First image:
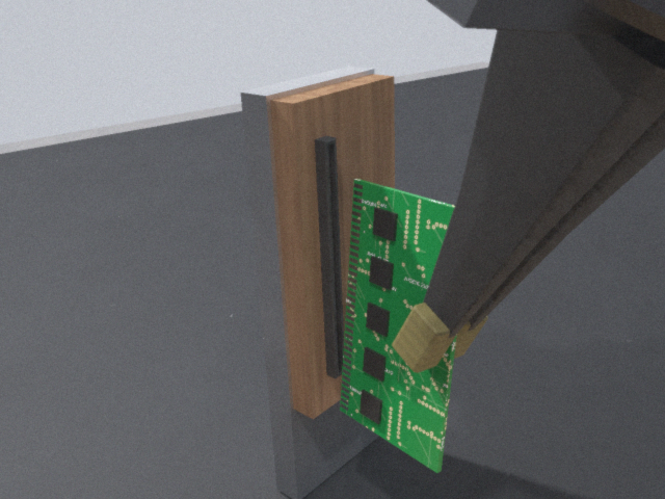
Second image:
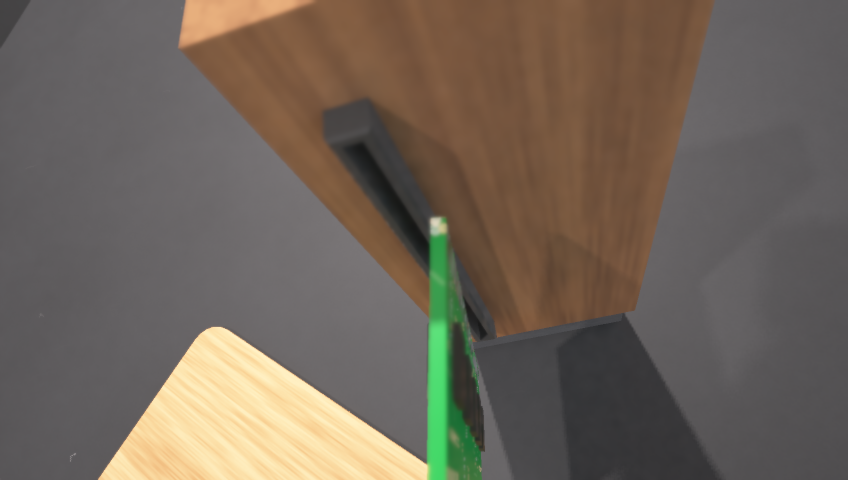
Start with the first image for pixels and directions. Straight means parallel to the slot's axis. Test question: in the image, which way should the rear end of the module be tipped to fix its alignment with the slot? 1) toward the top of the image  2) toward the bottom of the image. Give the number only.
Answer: 1

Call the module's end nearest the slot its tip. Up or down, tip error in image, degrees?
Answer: Up 3.4°

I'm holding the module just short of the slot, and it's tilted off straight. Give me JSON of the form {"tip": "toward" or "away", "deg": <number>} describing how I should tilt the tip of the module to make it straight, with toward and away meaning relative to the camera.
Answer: {"tip": "toward", "deg": 7.1}

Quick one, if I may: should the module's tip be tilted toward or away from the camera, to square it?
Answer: Toward

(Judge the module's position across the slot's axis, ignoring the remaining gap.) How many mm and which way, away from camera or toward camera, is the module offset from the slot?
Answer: 5.7 mm away from the camera.

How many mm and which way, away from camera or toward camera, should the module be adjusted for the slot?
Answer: 5.7 mm toward the camera.

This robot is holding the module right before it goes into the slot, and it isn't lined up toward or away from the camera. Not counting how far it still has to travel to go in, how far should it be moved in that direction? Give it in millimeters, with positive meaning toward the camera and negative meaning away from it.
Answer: +5.7 mm

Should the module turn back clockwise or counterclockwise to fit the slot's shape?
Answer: counterclockwise

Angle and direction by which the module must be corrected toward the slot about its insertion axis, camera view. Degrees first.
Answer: 7.9° counterclockwise

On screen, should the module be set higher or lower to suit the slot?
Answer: higher
